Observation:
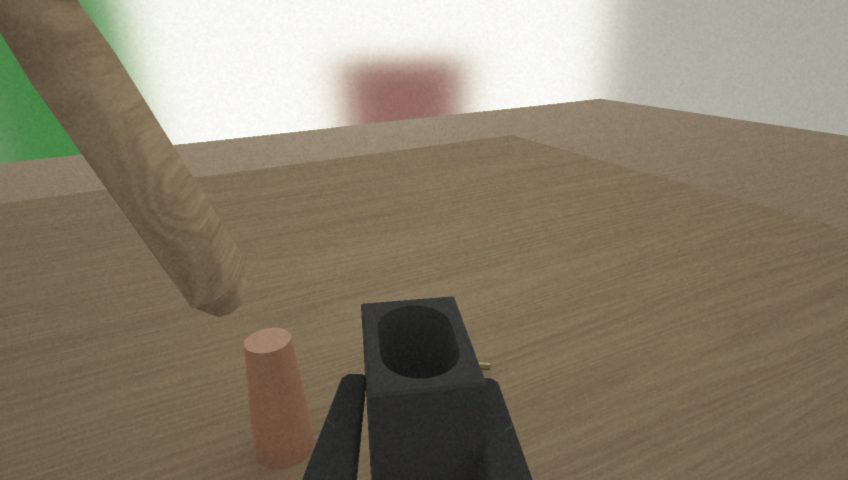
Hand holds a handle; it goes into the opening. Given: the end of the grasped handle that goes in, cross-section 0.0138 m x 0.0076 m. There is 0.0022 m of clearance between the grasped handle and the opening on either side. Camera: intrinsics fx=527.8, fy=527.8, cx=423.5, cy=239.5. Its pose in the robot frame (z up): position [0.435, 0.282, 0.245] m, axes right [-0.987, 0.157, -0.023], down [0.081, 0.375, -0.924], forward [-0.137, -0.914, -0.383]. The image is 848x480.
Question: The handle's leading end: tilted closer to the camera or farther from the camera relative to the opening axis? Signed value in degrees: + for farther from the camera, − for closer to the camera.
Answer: -5
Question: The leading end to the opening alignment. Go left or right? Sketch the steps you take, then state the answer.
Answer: Leading end at x=231, y=300, opening at x=417, y=338
Gap along the axis ≈ 5.4 mm
Pushed straight in, it lands at x=237, y=329
Its miss has a component of 178.5 px left
Scale that way ≈ 6.47 px/mm
Offset = 178.5 / 6.47 = 27.6 mm
Answer: right
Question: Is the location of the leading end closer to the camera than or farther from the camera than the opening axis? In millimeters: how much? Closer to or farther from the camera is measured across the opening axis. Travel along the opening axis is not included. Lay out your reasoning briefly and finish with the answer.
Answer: Leading end at x=231, y=300, opening at x=417, y=338
Gap along the axis ≈ 5.4 mm
Pushed straight in, it lands at x=237, y=329
Its miss has a component of 32.3 px farther from the camera
Scale that way ≈ 3.83 px/mm
Offset = 32.3 / 3.83 = 8.4 mm
Answer: farther, 8.4 mm
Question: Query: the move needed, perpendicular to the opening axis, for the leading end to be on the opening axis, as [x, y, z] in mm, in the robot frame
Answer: [-28.1, 6.6, -1.0]
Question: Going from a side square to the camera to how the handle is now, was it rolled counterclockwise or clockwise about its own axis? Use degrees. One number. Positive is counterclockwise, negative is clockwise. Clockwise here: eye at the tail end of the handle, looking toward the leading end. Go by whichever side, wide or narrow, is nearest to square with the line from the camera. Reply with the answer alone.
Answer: -24
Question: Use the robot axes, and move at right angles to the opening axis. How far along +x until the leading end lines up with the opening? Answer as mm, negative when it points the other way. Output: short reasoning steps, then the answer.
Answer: Move right ≈ 27.6 mm, along [-1.00, -0.06, -0.01]
Move farther from the camera ≈ -8.4 mm, along [0.06, -0.99, 0.09]
x: 27.6 × -1.0 + -8.4 × 0.06 = -28.1 mm
Answer: -28.1
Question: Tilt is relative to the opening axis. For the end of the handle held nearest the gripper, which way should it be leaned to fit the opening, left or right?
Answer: right
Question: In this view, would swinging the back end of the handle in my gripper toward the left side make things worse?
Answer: Yes
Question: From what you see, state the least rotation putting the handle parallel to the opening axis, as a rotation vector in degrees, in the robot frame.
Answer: [-4, -21, 2]
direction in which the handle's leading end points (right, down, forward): [0.36, 0.83, 0.43]
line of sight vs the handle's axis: 69 deg
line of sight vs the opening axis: 52 deg
